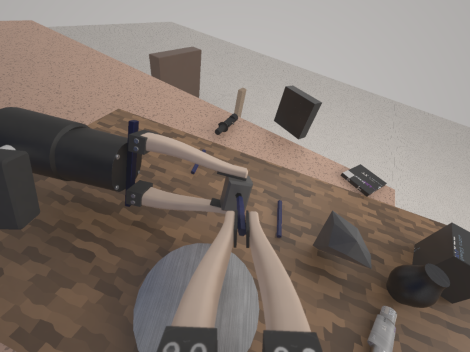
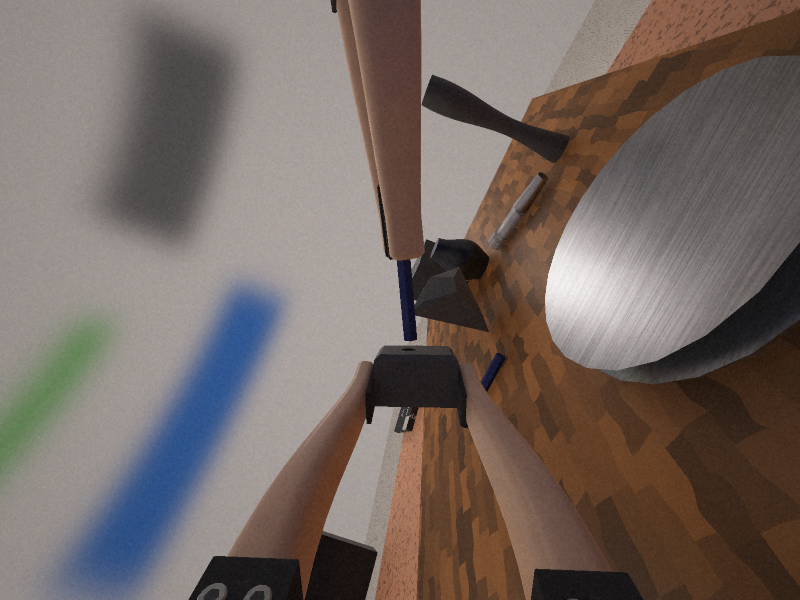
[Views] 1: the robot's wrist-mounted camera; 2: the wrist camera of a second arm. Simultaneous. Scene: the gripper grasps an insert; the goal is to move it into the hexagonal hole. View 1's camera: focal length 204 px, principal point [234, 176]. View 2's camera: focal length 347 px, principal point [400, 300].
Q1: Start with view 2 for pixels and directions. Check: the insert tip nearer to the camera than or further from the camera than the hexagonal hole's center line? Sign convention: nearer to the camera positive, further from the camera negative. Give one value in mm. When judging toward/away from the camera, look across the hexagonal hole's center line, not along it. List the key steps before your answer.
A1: View 2: leading end at [410, 338], hexagonal hole at [408, 349]
View 1: leading end at [239, 198], hexagonal hole at [238, 195]
Let g be the gap along the axis, d the offset away from view 2's camera, and s the offset to the right in view 2
s ≈ 1.0 mm
In view 2 it looks 5.0 mm out along the axis: 0.98 g + 0.19 d = 5.0
In view 1 it looks 0.2 mm across the axis (right is positive): 0.88 d - 0.48 s = 0.2
Solving: g = 5.0 mm, d = 0.8 mm
So: -0.8

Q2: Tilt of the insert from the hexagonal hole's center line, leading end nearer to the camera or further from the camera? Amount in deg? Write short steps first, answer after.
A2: If it were straight, the insert would be seen about 81° from end-on
It's seen about 71° from end-on
Its rear end leans 81 - 71 = 10° nearer to the camera, so its leading end points further from the camera
So: Further, 10°

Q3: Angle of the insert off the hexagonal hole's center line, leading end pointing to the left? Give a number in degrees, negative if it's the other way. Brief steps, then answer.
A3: Leading end at [410, 338]
30 mm back along its center line: [405, 276]
If it were straight, that would be at [410, 275]
The difference has a component of 5.7 px to the left
At about 2.16 px/mm, that's 5.7 / 2.16 = 2.6 mm
Its rear end leans asin(2.6 / 30) = 5° that way, so its leading end points to the right
So: -5

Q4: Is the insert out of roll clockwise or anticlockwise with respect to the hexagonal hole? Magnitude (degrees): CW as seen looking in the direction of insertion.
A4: Can't tell exactly from this view: somewhere between 23° clockwise and 9° anticlockwise. A closer look or another angle would help.
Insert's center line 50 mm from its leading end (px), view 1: [241, 224]
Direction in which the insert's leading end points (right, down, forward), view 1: [-0.01, -0.30, 0.95]
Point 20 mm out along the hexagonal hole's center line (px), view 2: [408, 307]
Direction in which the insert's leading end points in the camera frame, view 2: [0.09, 0.97, 0.21]
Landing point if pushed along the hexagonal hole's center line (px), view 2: [410, 349]
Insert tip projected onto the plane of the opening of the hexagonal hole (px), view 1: [239, 196]
